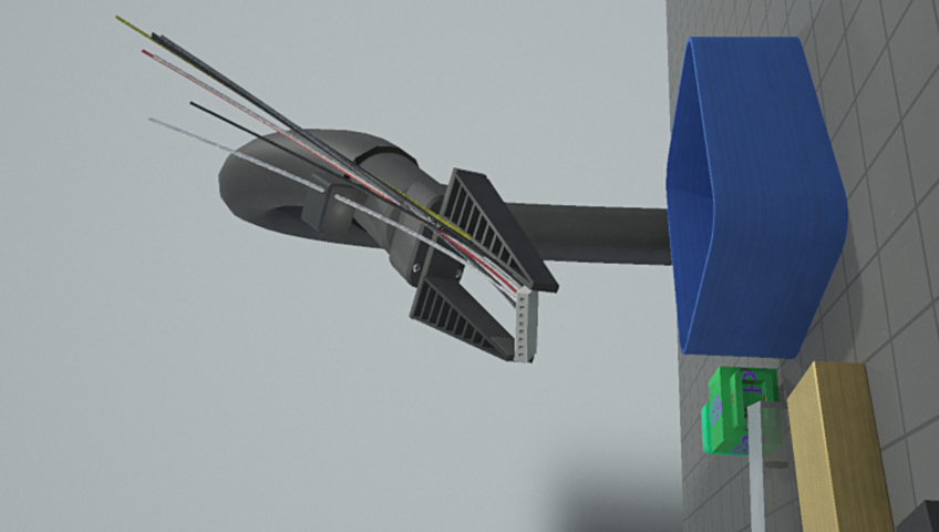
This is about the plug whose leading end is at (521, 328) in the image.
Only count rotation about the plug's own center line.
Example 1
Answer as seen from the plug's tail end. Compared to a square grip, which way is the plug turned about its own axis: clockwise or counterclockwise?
clockwise
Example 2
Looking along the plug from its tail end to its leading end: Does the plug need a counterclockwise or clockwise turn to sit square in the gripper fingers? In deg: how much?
counterclockwise, 17 deg
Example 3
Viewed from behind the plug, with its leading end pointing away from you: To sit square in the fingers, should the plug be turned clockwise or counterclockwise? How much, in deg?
counterclockwise, 17 deg
